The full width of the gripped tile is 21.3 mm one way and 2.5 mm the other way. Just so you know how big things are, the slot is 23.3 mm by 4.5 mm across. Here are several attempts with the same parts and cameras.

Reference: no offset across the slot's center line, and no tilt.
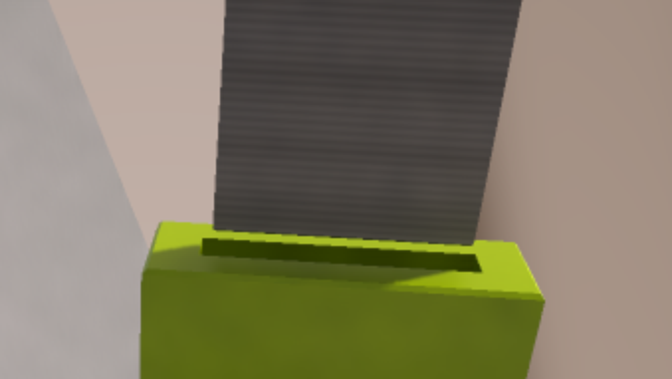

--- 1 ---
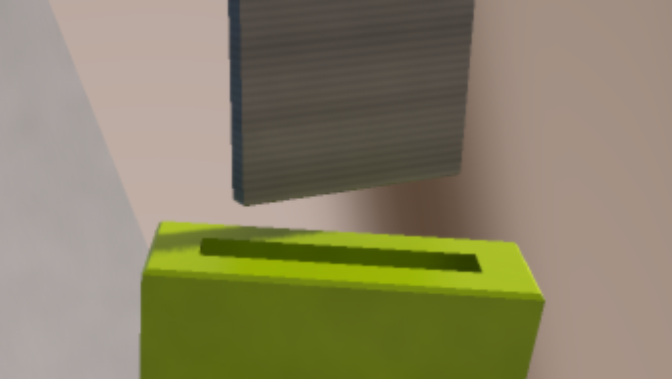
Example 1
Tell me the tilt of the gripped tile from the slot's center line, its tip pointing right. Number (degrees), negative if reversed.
6
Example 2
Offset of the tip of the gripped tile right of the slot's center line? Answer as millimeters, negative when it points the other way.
0.1
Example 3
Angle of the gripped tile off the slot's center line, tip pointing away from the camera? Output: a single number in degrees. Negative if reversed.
-2

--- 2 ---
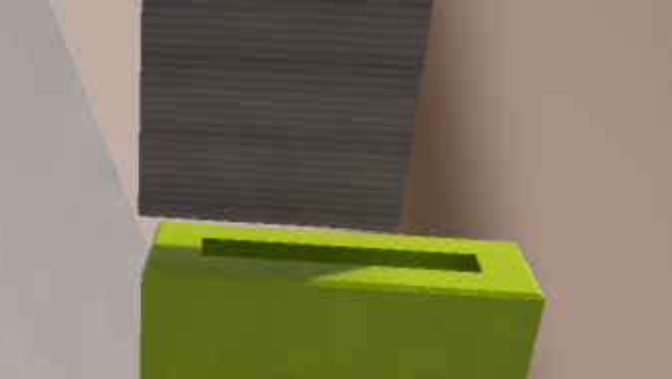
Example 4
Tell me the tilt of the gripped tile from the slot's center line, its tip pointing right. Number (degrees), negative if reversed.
0
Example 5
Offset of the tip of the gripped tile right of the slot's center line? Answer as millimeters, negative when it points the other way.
-6.2
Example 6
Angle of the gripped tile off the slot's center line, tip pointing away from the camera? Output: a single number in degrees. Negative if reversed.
0

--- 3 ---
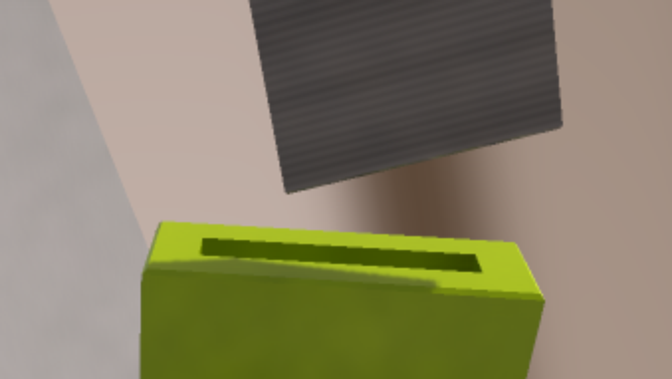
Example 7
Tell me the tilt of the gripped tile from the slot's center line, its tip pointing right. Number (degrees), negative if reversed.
17
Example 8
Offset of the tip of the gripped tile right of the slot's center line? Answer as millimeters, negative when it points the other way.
5.3
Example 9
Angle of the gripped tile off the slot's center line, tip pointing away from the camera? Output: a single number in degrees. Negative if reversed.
-8

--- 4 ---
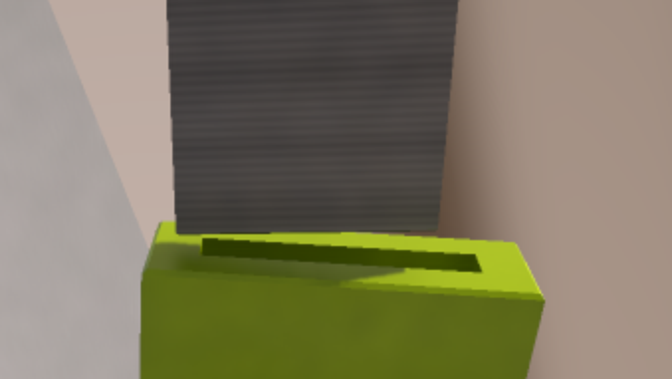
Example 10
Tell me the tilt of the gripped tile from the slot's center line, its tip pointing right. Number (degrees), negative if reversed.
5
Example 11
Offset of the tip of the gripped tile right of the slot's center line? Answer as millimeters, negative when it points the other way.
-3.0
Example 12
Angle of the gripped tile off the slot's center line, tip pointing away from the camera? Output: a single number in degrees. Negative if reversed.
-2

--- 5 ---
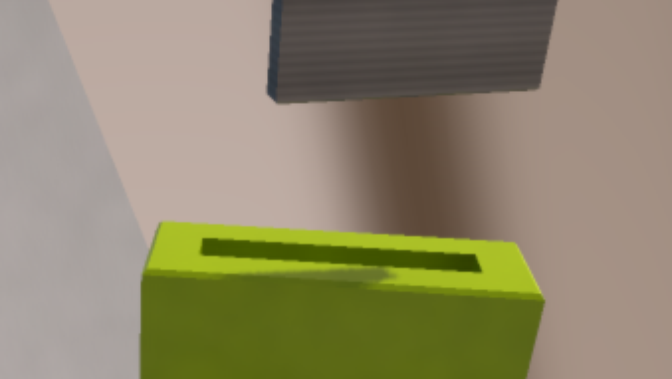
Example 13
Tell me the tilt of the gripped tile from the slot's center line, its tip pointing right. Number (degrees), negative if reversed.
1
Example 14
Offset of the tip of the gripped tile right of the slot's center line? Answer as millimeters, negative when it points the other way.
3.4
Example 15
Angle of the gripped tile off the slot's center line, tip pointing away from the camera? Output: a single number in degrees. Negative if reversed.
3

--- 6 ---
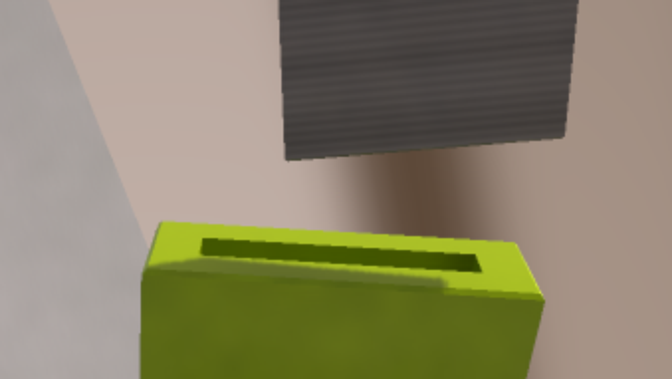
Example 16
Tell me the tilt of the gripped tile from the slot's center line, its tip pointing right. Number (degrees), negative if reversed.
8
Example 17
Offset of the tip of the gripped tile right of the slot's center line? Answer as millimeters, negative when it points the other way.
5.3

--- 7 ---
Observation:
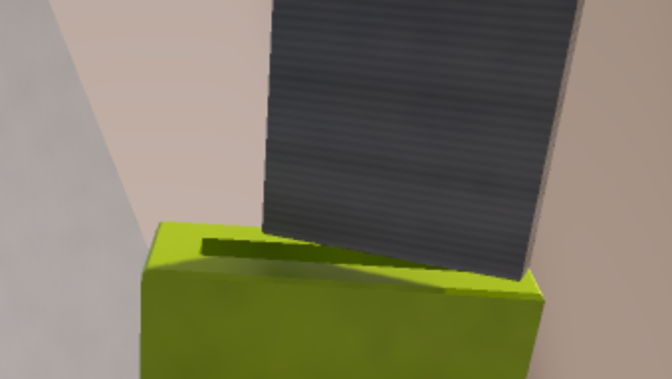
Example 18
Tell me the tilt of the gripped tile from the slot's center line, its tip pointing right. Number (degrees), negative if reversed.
2
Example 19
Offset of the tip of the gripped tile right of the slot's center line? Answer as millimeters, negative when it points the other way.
4.1
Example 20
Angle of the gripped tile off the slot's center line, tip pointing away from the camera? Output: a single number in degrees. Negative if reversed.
3
